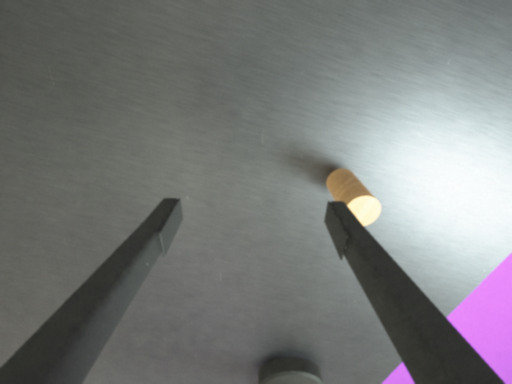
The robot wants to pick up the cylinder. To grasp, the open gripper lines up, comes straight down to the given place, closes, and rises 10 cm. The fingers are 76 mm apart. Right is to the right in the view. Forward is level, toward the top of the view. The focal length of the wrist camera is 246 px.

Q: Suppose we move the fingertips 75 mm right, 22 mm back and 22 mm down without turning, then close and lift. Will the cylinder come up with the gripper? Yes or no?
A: No
